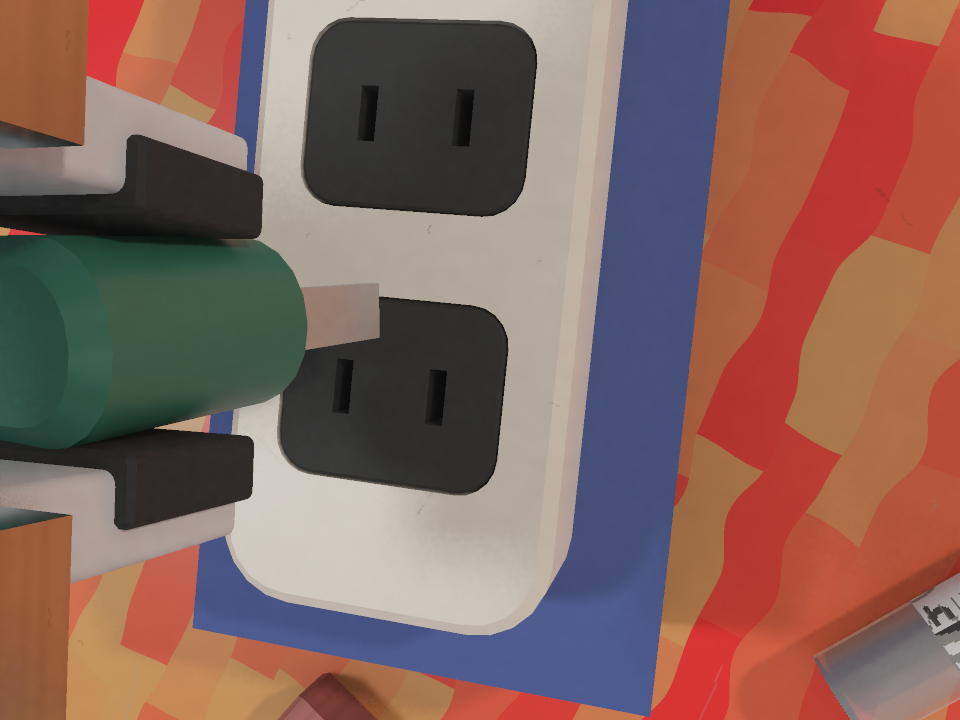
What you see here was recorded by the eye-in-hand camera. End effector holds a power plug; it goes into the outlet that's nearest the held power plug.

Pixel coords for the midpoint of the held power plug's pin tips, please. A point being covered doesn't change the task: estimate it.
(330, 308)

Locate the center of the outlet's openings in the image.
(388, 391)

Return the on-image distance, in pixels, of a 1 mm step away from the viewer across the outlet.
7.4

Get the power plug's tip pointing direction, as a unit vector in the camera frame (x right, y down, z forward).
[0.45, -0.11, 0.88]

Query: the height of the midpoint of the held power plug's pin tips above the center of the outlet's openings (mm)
9.8

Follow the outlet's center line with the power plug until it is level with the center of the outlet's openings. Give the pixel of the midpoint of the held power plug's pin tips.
(360, 310)

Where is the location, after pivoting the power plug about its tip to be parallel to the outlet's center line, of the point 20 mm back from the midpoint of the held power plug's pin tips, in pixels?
(251, 302)

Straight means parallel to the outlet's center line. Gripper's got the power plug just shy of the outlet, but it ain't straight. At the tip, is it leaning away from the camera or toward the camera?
Toward

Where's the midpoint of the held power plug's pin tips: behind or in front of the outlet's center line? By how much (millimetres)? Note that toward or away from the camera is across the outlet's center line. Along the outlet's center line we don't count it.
3.3 mm behind

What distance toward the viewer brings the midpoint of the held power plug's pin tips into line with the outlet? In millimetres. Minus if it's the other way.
3.3

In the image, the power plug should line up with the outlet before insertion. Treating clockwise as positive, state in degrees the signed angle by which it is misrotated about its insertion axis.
-3.9°

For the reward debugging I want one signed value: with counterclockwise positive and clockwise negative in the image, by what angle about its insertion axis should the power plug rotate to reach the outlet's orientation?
-3.9°

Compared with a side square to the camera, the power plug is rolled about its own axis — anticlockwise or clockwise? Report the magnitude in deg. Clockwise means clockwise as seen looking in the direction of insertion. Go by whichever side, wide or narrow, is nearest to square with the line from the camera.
6.7 degrees clockwise

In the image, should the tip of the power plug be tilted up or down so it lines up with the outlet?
down

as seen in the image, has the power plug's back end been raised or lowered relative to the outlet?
it's been lowered.
